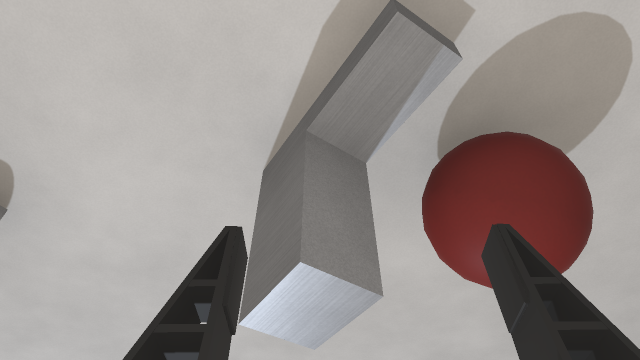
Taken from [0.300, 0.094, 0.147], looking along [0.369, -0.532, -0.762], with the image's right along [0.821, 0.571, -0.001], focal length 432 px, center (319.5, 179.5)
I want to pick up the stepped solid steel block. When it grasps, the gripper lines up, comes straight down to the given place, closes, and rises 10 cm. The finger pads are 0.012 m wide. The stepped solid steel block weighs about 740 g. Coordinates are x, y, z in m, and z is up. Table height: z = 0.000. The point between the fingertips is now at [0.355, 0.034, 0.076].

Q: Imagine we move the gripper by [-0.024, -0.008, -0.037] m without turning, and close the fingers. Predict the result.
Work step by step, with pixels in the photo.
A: Open fingertips: [178, 132] and [374, 130]
Their height above the table: 0.039 m
Way in: clear.
Between the pads: nothing. They close 0.011 m to the side of it.
Answer: The fingers miss it, and close on air.

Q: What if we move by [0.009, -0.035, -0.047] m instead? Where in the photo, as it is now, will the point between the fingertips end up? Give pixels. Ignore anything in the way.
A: [316, 207]

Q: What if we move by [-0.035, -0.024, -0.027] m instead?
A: [211, 170]
